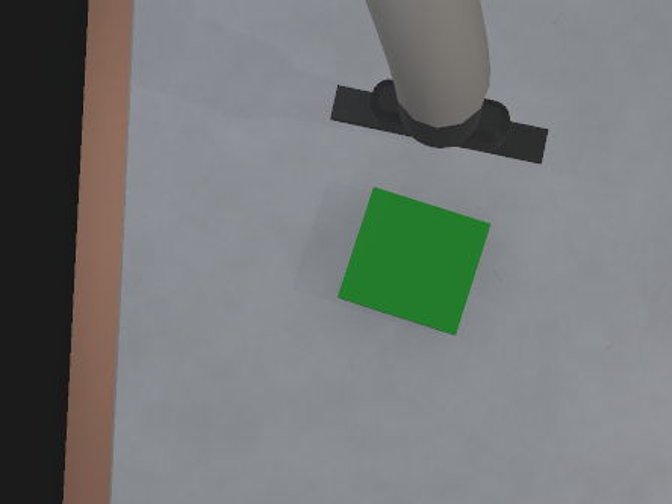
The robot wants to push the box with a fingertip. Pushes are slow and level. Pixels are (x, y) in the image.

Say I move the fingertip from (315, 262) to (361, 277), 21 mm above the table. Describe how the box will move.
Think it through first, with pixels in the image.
In the image, it goes mostly right.
The center of mass is at (414, 262).
The push's line passes below the center of mass.
Pushing right, below the center of mass, turns it counterclockwise.
Answer: It slides, and turns counterclockwise by about 10° (seen from above).
